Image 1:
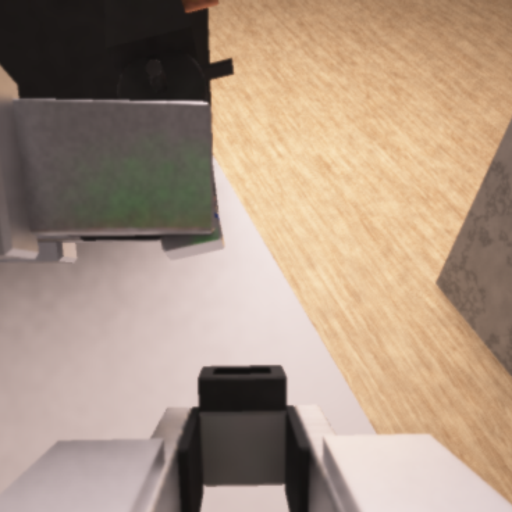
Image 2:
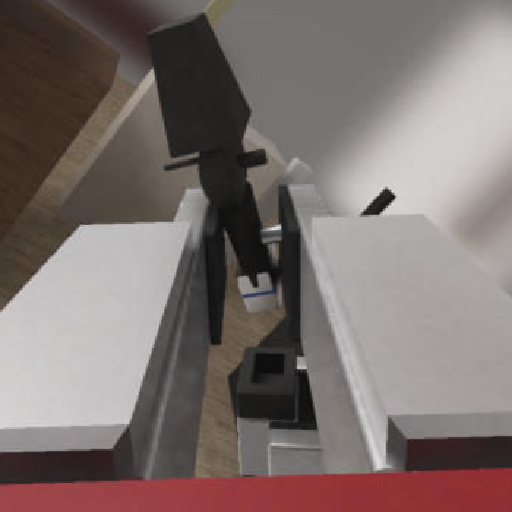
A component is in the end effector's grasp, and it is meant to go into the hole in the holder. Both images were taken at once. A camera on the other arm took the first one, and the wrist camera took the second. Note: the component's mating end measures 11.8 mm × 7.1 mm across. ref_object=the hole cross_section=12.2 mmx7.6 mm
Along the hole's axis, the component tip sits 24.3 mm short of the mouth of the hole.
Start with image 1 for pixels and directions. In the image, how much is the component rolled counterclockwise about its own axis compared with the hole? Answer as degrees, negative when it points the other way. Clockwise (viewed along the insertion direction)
-1
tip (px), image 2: x=266, y=293
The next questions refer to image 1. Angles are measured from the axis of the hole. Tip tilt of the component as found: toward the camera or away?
As found, the tip is tilted 14° toward the camera.
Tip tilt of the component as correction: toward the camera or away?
As correction, the tip should be tilted 14° away from the camera.
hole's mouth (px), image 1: x=242, y=370
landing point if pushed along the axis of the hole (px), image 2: x=269, y=392
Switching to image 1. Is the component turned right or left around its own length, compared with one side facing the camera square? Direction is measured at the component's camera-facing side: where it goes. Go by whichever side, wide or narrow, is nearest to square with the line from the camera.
left
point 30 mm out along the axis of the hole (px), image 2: x=265, y=251
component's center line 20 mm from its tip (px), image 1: x=174, y=147
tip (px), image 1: x=195, y=250
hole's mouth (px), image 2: x=268, y=367
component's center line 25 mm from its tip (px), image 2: x=232, y=189
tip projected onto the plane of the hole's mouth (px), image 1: x=200, y=372
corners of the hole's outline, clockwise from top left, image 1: x=214, y=368, x=270, y=367, x=272, y=373, x=212, y=374
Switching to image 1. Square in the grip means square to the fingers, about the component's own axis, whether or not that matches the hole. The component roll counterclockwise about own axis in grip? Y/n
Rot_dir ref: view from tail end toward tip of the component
no
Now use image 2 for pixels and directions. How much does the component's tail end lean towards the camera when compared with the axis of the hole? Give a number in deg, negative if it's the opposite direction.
10
